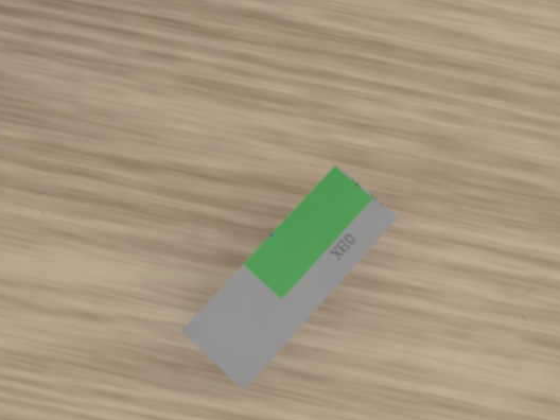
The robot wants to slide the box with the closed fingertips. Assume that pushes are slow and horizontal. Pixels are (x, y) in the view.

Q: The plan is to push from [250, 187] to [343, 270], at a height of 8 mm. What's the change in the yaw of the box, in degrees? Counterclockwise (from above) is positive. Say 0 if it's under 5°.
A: -40
